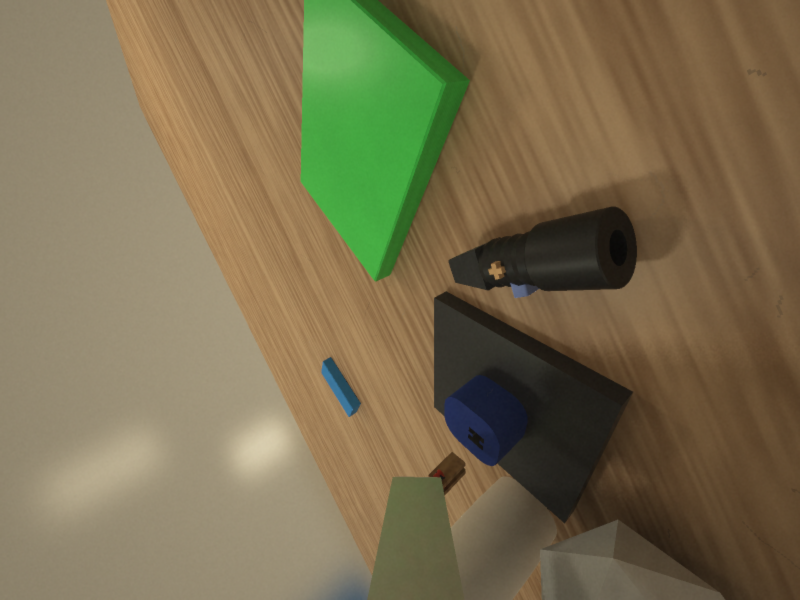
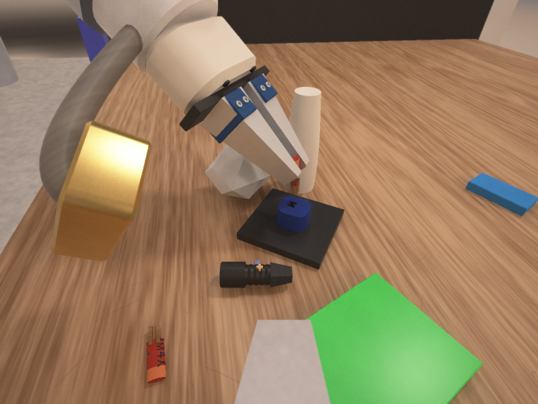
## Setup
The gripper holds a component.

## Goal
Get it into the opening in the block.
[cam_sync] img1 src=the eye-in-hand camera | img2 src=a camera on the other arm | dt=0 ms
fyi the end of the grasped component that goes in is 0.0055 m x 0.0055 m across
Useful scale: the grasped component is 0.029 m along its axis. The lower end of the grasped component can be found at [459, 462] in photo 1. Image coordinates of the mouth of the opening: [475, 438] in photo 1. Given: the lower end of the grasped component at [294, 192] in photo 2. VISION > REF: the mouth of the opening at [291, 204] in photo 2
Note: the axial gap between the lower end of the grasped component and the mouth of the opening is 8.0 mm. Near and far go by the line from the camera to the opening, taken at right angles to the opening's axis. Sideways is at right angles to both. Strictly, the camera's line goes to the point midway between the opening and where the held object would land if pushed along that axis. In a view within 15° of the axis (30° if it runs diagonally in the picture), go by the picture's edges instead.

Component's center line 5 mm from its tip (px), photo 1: [448, 472]
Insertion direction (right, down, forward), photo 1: [0.78, -0.39, 0.49]
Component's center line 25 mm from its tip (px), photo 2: [295, 163]
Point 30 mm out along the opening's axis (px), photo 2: [294, 170]
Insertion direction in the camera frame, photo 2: [-0.02, 0.78, 0.63]
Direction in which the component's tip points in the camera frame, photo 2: [0.02, 0.79, 0.61]
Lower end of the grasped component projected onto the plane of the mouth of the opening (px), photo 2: [293, 200]
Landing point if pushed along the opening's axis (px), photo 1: [475, 447]

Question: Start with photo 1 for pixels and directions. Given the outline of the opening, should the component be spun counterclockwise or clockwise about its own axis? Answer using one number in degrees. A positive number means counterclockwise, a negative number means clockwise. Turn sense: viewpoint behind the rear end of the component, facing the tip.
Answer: -6

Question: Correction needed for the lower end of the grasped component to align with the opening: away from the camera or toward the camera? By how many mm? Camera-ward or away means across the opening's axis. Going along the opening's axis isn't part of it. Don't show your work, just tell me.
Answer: Toward, 4 mm

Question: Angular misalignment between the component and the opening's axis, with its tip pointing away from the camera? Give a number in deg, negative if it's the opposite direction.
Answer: 1

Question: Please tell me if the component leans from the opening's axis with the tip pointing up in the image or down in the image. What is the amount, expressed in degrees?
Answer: Up, 3 deg

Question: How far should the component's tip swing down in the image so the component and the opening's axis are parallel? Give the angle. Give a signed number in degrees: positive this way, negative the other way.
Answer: 3

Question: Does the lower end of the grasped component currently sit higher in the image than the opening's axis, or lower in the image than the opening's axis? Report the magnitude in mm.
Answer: Lower, 2 mm

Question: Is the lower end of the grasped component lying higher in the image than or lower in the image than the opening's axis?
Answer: Lower

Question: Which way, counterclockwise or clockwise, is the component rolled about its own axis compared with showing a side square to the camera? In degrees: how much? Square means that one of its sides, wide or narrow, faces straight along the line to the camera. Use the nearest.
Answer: Counterclockwise, 25 deg

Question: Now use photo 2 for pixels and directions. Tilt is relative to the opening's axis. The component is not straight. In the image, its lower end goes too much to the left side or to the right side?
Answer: right

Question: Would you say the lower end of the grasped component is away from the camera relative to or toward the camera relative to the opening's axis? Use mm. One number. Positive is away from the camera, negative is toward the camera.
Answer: 4

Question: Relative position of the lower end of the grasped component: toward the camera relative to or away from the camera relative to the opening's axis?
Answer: Away
